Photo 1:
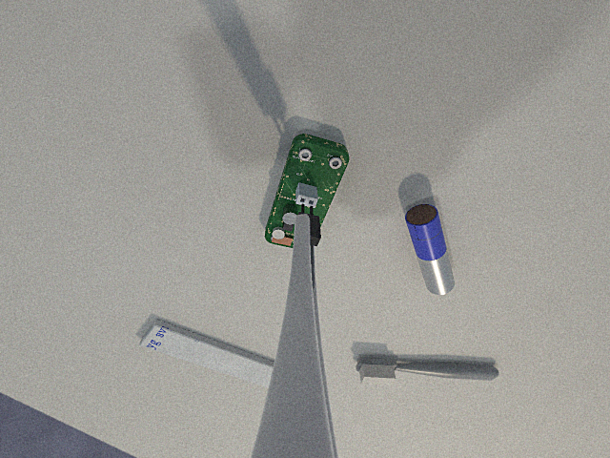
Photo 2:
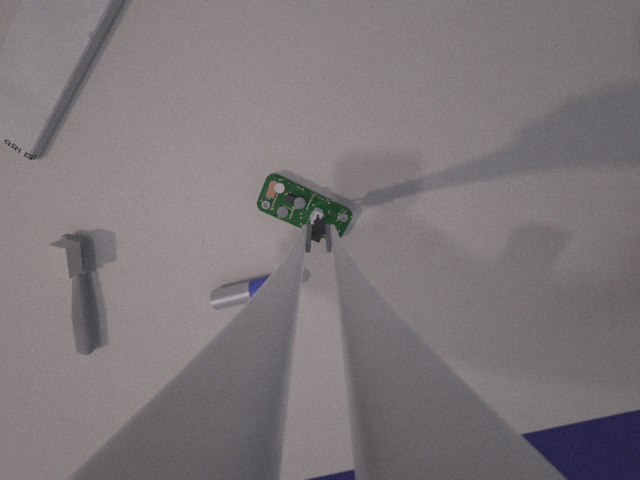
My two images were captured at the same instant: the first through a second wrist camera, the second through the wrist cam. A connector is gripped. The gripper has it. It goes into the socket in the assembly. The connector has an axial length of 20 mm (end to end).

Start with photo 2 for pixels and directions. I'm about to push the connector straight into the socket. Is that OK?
Yes. It's lined up and straight, so guide it straight in.
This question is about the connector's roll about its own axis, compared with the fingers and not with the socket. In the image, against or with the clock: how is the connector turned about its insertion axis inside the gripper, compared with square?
with the clock
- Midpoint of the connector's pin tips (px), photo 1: (306, 205)
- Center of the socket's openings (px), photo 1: (306, 201)
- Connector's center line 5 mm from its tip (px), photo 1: (307, 213)
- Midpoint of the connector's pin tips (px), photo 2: (316, 220)
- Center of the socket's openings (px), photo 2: (316, 218)
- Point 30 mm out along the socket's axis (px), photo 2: (319, 240)
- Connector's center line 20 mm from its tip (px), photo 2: (318, 234)
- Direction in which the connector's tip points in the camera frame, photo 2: [-0.05, -0.40, 0.91]
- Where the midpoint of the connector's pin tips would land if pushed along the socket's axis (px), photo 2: (316, 218)
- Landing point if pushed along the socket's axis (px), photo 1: (306, 201)
